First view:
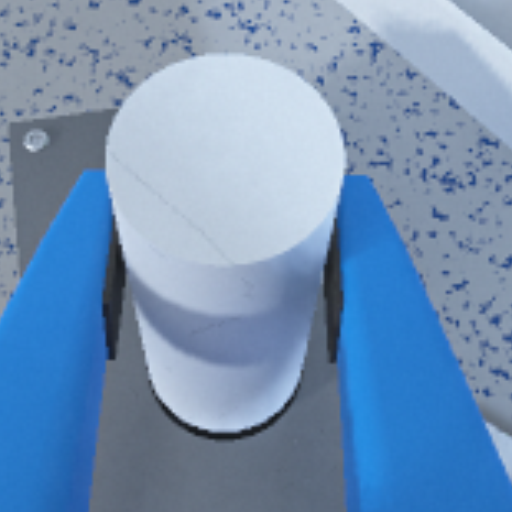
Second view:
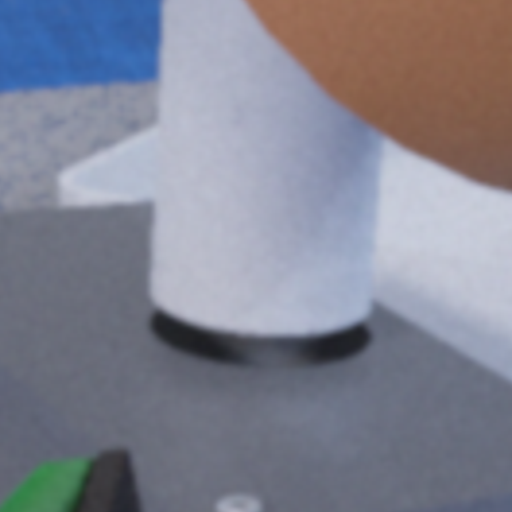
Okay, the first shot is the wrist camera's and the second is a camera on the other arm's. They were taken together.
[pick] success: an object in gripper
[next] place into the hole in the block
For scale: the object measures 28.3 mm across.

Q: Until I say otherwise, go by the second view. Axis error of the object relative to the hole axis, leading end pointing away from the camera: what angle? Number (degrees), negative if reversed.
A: 0
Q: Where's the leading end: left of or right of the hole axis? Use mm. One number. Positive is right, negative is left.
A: 0
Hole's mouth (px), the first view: (225, 361)
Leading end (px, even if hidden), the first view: (225, 354)
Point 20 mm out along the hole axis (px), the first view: (226, 326)
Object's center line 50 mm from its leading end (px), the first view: (225, 247)
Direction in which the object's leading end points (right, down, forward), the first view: [-0.05, 0.48, 0.88]
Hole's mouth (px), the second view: (260, 329)
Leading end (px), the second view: (261, 303)
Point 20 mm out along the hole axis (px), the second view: (270, 181)
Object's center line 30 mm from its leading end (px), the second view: (275, 76)
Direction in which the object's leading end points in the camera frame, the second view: [-0.10, 0.93, 0.36]
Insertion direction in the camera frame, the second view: [-0.10, 0.93, 0.36]
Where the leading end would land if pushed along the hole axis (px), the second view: (259, 328)
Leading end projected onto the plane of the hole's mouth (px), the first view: (225, 360)
